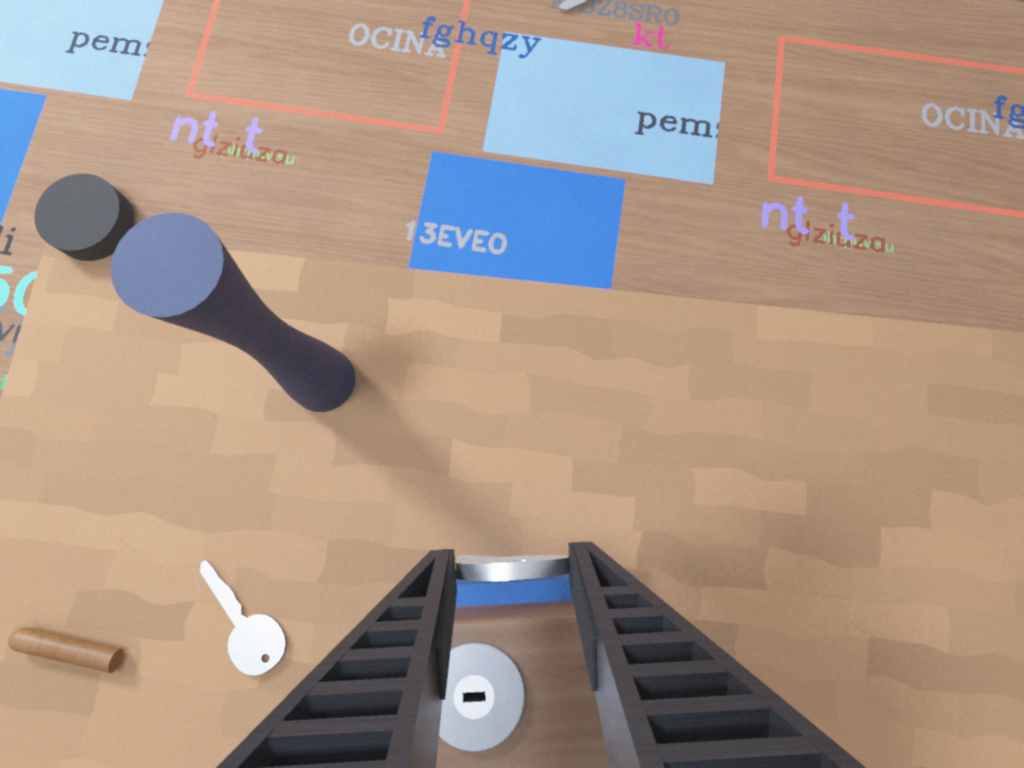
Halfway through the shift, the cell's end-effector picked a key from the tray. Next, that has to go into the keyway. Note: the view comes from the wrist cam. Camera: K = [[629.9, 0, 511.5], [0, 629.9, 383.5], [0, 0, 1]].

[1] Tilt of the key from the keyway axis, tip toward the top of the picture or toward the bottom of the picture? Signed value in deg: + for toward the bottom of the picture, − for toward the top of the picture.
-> +1
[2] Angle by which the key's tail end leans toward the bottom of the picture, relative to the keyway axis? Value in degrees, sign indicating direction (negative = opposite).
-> -1
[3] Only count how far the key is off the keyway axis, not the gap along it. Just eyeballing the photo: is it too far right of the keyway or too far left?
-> It's too far left.
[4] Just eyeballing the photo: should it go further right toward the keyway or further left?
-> It should go further right.
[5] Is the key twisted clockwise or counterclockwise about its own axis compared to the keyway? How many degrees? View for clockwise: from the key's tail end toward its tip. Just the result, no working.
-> 0°
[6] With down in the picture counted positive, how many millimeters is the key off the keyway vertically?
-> -43.1 mm
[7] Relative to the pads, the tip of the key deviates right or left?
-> Left
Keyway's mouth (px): (474, 696)
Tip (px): (465, 559)
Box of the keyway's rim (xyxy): [462, 691, 486, 702]
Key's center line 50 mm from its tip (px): (520, 568)
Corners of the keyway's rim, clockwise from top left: (462, 692), (485, 691), (486, 701), (462, 702)
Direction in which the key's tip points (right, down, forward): [-0.29, 0.22, 0.93]
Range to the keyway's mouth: 21.9 cm
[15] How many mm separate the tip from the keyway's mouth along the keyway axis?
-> Unclear when looking along the axis: roughly 17 to 40 mm. A side view would help.
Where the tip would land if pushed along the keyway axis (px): (472, 553)
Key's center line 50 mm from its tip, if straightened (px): (449, 574)
